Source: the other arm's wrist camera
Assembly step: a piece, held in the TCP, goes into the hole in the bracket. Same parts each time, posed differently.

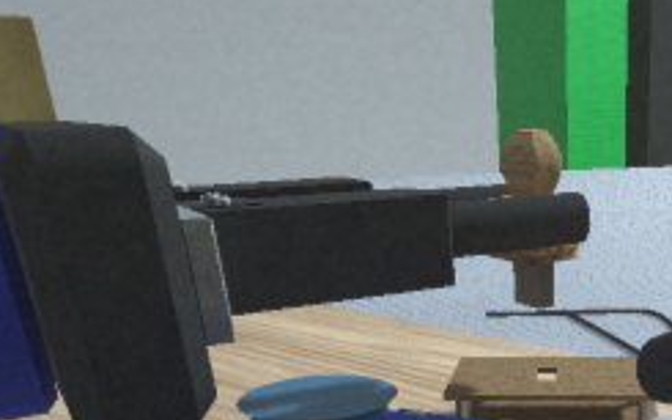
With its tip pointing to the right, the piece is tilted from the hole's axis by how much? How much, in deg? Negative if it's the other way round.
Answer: 0

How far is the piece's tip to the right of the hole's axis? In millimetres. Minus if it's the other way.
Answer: -3.4

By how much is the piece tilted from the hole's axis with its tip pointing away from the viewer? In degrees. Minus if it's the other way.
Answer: 0

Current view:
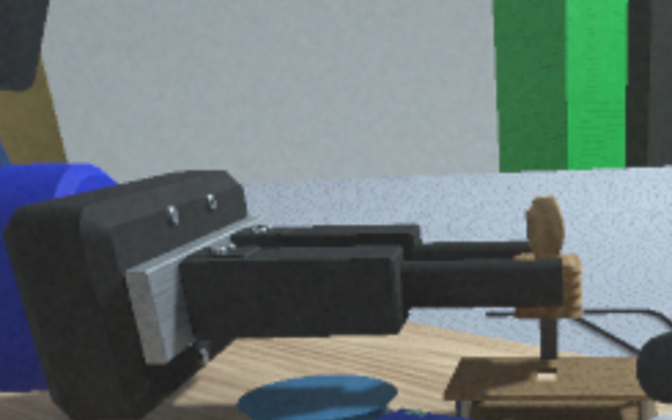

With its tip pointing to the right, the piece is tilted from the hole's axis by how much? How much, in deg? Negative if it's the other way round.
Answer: 1

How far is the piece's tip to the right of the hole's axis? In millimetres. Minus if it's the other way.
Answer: 1.3

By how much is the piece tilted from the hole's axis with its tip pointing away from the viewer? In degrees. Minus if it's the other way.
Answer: 0

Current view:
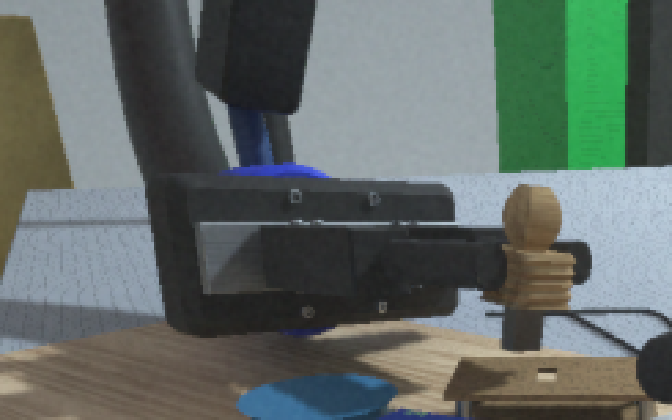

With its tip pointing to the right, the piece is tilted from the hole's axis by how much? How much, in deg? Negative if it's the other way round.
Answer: -7

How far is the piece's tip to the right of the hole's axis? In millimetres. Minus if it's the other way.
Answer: -8.0

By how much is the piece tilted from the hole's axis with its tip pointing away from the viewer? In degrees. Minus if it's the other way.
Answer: -4

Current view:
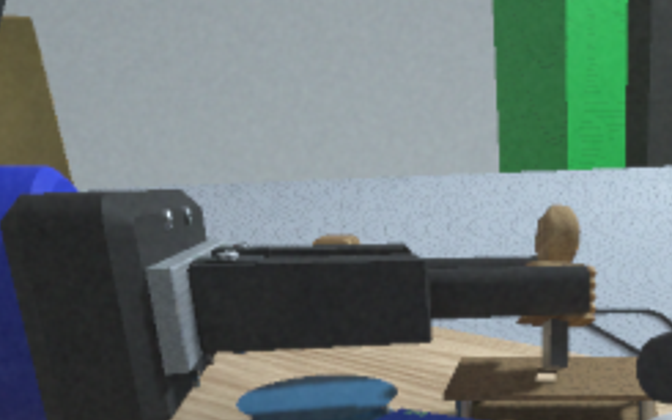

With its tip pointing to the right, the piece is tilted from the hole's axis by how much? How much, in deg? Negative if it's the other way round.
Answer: -2

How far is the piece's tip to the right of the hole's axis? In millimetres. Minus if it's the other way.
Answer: 2.7

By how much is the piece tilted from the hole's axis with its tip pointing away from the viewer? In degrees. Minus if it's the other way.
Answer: -21
